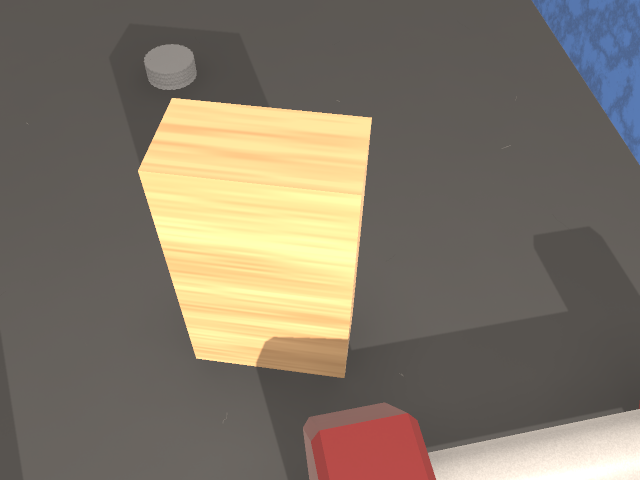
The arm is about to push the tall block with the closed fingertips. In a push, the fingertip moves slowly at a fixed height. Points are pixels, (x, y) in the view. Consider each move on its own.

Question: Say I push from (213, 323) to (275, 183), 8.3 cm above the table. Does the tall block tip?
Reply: Yes

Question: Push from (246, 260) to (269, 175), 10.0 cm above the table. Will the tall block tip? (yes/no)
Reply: yes
